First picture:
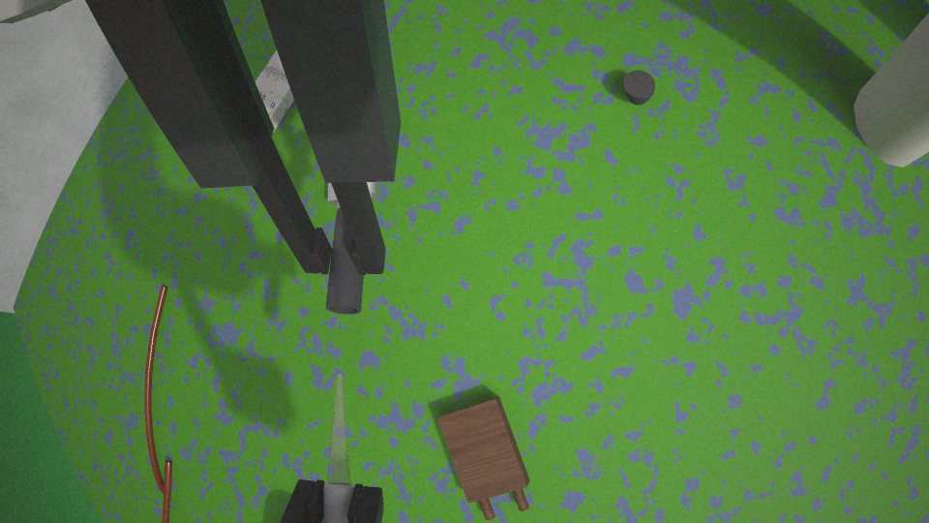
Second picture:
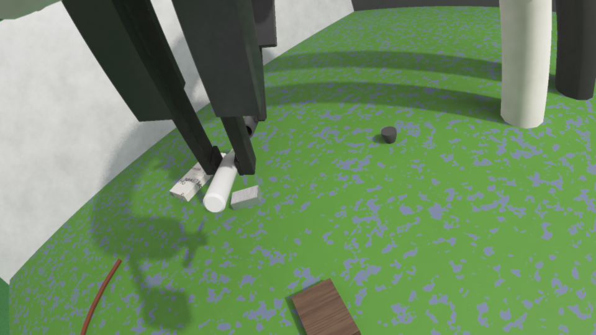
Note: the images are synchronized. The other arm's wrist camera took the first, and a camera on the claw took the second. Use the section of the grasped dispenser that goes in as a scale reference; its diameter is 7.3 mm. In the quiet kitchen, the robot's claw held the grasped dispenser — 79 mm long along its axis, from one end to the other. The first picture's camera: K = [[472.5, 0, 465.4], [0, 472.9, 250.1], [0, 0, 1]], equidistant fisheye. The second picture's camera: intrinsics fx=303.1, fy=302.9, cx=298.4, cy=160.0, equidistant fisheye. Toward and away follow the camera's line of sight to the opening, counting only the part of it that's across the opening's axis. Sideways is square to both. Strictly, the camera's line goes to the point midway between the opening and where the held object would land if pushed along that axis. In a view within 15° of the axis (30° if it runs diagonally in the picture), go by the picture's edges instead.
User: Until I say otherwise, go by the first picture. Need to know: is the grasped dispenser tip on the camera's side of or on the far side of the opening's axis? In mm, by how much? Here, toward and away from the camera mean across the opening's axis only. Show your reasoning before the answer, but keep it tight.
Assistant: The first picture: leading end at (340, 373), opening at (343, 309)
The second picture: leading end at (241, 138), opening at (245, 131)
Let g be the gap along the axis, d the offset away from the first picture's camera, and s the offset to the right in the first picture
s ≈ 0.4 mm
In the first picture it looks 20.3 mm out along the axis: 0.97 g + 0.26 d = 20.3
In the second picture it looks 5.4 mm out along the axis: 0.37 g + 0.89 d - 0.27 s = 5.4
Solving: g = 21.7 mm, d = -2.8 mm
Answer: Camera's side, 2.8 mm
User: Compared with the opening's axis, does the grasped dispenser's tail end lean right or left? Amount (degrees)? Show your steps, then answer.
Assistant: Leading end at (340, 373)
30 mm back along its center line: (338, 468)
If it were straight, that would be at (336, 468)
The difference has a component of 2.8 px right
At about 3.26 px/mm, that's 2.8 / 3.26 = 0.9 mm
Its tail end leans asin(0.9 / 30) = 2° that way, so its leading end points left
Answer: Right, 2°
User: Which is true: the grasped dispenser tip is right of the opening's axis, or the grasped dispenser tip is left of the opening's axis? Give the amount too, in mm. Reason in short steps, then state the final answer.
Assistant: Leading end at (340, 373), opening at (343, 309)
Gap along the axis ≈ 21.8 mm
Pushed straight in, it lands at (344, 307)
Its miss has a component of 1.2 px right
Scale that way ≈ 3.01 px/mm
Offset = 1.2 / 3.01 = 0.4 mm
Answer: Right, 0.4 mm
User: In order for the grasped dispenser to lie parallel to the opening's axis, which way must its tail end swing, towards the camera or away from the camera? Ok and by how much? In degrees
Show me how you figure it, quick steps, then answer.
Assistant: If it were straight, the grasped dispenser would be seen about 82° from end-on
It's seen about 81° from end-on
Its tail end leans 82 - 81 = 1° towards the camera, so its leading end points away from the camera
Answer: Away, 1°
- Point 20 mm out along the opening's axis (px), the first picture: (339, 369)
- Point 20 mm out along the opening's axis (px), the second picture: (240, 141)
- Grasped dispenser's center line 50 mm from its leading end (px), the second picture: (226, 173)
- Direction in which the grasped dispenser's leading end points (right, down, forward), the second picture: [-0.03, -0.40, 0.92]
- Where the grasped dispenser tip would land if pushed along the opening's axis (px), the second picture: (246, 128)
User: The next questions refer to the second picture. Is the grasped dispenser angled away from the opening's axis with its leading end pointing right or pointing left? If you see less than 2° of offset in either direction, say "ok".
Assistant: ok
